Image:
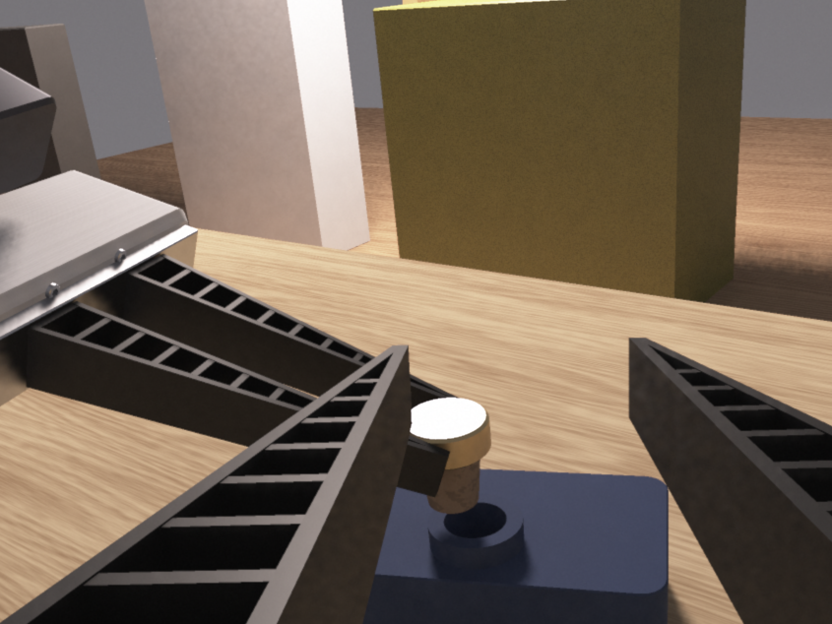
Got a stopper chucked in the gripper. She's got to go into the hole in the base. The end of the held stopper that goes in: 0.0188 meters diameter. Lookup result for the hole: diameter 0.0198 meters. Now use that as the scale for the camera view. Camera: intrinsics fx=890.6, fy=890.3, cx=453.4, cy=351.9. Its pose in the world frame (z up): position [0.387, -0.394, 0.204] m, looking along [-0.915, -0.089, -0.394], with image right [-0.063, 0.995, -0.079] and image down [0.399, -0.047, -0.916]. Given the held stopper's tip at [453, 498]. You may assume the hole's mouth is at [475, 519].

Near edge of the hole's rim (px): [477, 538]
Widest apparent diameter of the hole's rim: 63 px
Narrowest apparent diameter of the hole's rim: 36 px
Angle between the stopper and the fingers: 70°
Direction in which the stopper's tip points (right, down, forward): [0.09, 0.90, 0.42]
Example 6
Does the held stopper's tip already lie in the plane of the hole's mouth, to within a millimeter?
No
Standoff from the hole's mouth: 6.9 mm
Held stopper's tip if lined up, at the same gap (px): [473, 500]
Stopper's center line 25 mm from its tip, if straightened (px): [447, 427]
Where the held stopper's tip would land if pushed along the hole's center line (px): [455, 517]
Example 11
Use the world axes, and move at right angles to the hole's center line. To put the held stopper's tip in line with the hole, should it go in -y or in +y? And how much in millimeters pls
+y, 6.3 mm
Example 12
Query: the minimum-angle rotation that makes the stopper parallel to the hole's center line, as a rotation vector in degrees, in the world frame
[0, -2, 0]
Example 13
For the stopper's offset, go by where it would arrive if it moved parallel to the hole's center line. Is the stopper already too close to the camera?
No
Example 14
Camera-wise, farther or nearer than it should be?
Farther
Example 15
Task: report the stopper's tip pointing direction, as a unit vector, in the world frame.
[-0.03, 0.01, -1.00]
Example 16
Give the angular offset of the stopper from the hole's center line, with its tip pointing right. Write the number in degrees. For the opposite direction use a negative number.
1
